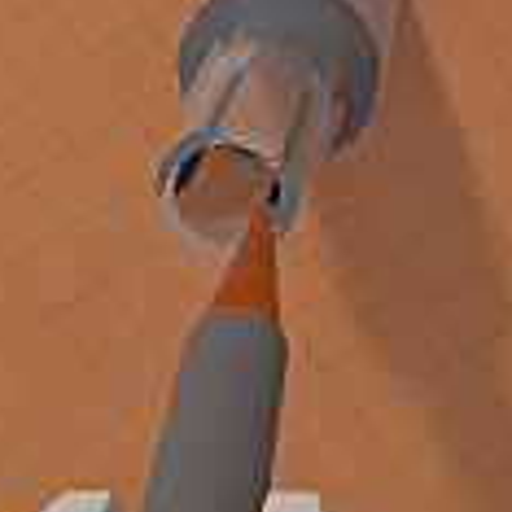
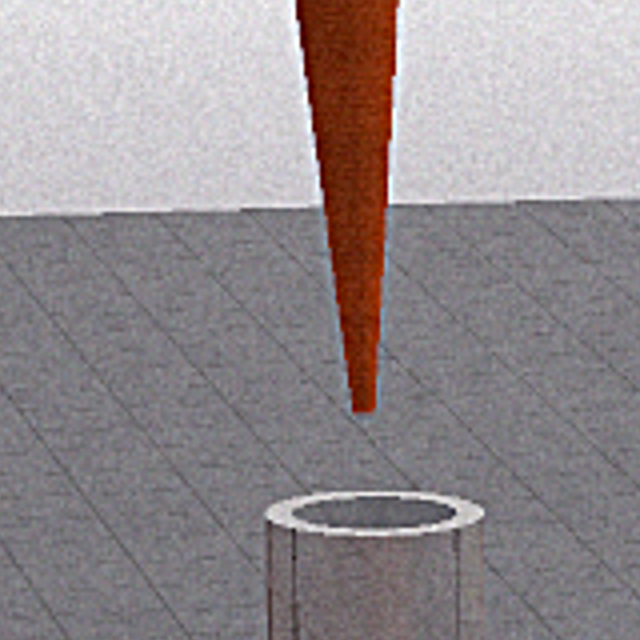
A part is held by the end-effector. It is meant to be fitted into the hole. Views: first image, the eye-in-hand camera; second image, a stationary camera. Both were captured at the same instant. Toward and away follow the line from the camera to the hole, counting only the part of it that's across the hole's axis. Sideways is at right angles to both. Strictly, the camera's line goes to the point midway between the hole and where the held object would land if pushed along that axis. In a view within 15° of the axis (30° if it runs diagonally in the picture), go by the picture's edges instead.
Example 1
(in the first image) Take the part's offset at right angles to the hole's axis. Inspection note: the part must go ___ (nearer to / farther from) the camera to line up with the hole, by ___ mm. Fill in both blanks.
Farther from, 3.4 mm

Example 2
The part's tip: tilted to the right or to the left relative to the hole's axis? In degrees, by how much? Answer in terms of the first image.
left, 3°

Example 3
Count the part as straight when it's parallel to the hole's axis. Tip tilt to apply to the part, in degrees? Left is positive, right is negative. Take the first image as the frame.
-3°

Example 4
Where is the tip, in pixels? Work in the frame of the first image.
(265, 210)

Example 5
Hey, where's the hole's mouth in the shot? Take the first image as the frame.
(227, 194)

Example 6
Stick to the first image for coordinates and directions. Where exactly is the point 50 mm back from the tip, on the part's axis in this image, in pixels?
(215, 456)

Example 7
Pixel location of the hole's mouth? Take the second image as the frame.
(374, 512)

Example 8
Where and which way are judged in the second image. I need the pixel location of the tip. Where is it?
(363, 412)

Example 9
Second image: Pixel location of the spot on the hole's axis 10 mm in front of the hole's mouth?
(372, 373)

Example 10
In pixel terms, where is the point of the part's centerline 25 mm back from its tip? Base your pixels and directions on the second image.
(349, 57)

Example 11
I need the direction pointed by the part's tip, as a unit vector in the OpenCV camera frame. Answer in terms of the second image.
[0.00, 0.94, 0.34]

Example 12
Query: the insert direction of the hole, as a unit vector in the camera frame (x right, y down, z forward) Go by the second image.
[-0.02, 0.96, 0.29]

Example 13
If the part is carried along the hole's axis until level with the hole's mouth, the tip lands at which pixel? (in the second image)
(365, 528)

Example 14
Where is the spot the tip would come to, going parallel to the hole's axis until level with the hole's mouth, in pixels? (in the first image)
(275, 182)

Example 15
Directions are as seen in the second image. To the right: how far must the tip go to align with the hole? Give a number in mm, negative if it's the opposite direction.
+0.7

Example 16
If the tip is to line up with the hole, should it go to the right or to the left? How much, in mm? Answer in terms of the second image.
right, 0.7 mm
